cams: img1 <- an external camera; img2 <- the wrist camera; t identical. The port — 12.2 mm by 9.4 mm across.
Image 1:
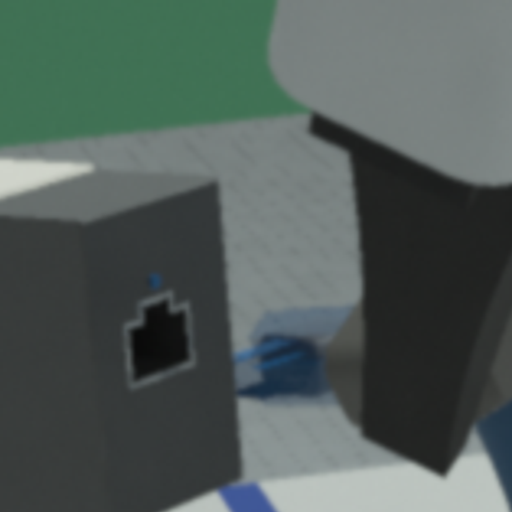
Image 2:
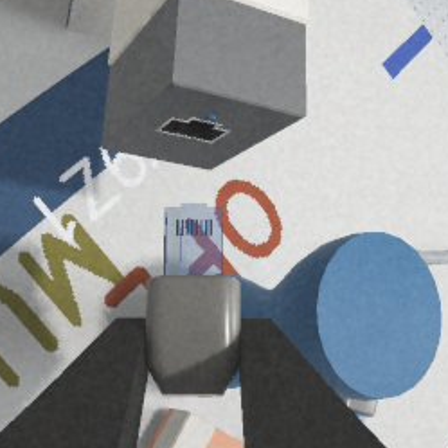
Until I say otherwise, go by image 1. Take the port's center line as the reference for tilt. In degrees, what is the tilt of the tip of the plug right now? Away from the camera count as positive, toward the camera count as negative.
+2°
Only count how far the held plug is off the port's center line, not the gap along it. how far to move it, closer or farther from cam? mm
closer, 2 mm
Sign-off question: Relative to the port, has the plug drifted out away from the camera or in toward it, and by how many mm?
Out away from the camera, 2 mm
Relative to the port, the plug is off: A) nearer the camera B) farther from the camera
B
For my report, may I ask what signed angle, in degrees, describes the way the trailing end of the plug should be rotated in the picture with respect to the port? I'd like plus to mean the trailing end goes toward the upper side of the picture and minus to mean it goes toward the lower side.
-6°
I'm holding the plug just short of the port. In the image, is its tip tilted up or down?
Down
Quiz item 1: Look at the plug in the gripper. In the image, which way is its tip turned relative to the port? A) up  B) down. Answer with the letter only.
B
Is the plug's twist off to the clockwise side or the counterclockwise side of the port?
counterclockwise
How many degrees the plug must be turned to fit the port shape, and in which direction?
27° clockwise
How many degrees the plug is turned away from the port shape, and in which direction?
27° counterclockwise
